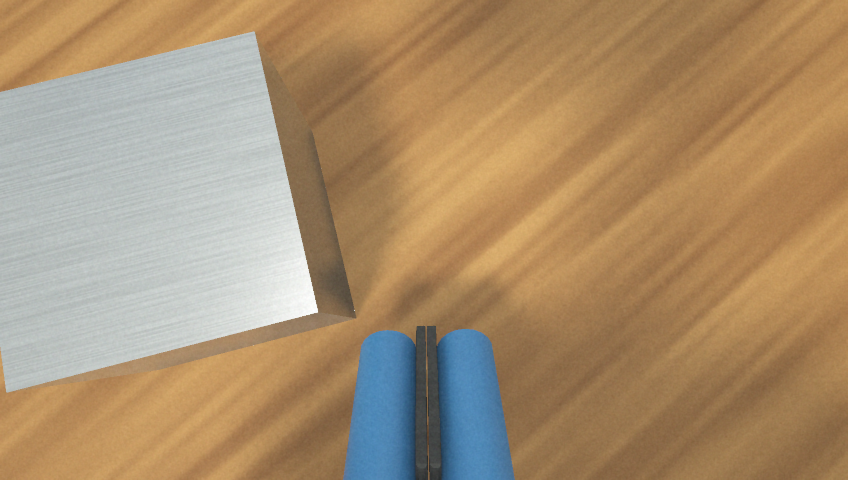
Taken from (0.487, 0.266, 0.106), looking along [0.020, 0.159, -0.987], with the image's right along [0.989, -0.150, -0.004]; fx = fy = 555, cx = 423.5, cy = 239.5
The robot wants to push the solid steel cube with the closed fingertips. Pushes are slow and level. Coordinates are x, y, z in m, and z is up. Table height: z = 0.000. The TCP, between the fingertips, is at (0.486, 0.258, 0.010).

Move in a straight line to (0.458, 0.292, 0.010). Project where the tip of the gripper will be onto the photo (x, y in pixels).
(239, 209)

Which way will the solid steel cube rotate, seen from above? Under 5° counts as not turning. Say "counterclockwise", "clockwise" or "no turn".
counterclockwise

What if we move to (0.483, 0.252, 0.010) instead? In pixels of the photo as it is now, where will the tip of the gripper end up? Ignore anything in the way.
(413, 419)

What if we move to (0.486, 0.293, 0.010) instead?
(396, 176)
